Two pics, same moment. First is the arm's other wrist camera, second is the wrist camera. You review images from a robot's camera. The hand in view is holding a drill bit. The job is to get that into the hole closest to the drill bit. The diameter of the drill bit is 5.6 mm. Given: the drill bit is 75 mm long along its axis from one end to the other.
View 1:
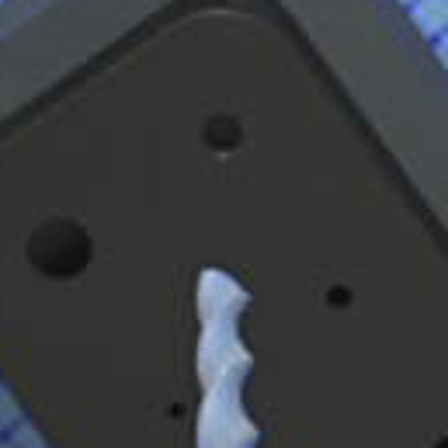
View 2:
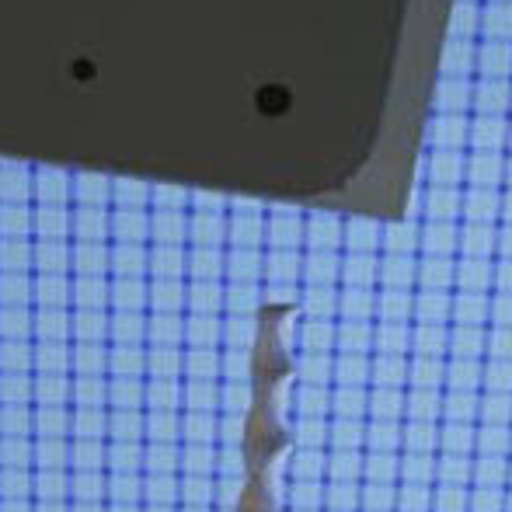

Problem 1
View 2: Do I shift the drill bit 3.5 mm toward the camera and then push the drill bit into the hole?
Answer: Not yet. Tilt the drill bit's back end 3° right, pivoting on its leading end. Then make that move, and push it straight in.
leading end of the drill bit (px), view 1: [223, 287]
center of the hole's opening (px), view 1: [222, 135]
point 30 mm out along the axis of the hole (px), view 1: [213, 210]
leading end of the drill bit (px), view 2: [277, 311]
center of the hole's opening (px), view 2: [272, 101]
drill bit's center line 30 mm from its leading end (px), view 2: [265, 458]
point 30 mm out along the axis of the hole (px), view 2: [274, 181]
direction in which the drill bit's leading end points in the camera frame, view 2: [0.05, -0.36, 0.93]
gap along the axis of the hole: 60.0 mm
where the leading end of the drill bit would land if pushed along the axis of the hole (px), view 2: [273, 121]
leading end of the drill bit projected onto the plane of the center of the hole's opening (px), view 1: [238, 117]
